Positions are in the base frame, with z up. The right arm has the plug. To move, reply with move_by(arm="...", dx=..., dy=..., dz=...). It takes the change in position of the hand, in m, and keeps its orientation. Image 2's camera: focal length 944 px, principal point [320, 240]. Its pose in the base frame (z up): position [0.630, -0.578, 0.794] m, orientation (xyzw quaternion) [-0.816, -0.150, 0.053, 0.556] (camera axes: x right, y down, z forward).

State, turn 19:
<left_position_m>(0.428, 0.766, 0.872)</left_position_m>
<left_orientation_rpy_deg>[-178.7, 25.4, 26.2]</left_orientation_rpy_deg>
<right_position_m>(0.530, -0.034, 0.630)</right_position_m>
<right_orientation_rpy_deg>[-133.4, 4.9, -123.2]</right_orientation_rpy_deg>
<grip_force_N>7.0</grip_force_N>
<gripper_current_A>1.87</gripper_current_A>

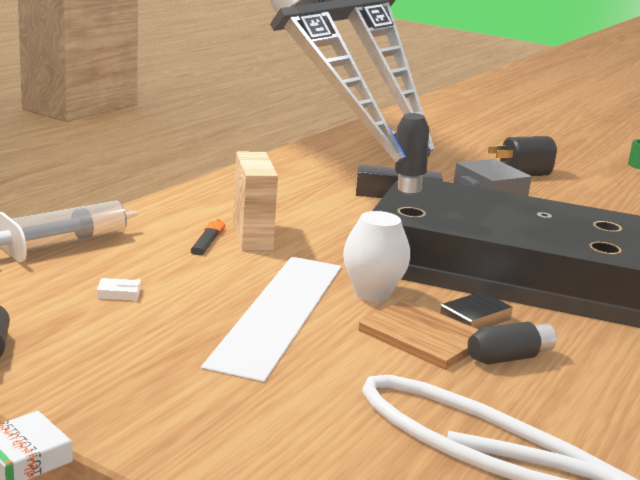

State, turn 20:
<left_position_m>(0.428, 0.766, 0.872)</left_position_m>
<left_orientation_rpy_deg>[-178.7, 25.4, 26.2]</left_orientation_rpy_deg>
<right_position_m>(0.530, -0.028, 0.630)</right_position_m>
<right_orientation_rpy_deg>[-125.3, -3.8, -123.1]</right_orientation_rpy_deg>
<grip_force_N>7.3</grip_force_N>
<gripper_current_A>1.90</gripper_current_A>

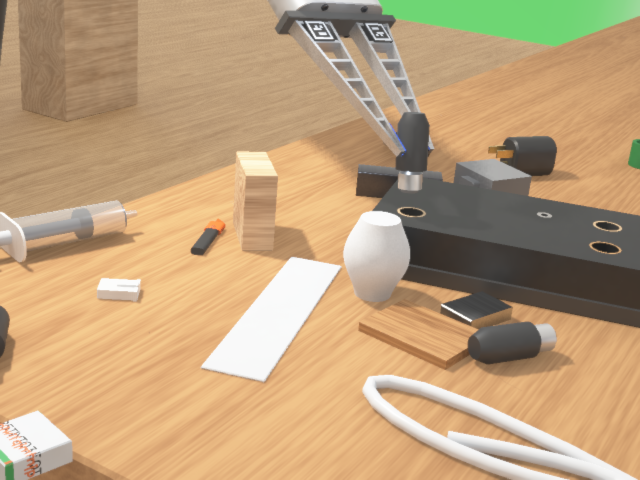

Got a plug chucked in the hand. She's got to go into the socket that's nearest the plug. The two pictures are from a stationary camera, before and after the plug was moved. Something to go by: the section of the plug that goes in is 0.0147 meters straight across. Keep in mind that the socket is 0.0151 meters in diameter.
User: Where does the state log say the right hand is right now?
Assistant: (0.530, -0.028, 0.630)
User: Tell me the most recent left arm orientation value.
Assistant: [-178.7, 25.4, 26.2]
